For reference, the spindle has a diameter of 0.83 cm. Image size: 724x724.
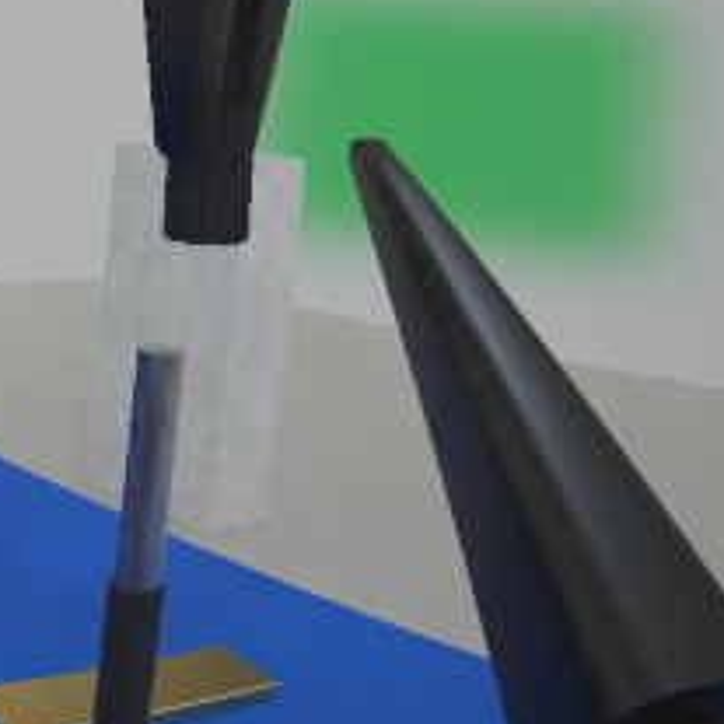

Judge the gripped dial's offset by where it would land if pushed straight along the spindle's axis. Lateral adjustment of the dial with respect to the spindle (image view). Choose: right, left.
Left
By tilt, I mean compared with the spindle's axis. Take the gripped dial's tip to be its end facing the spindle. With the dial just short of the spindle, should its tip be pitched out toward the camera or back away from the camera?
Out toward the camera
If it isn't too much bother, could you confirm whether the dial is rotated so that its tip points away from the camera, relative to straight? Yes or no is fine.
Yes
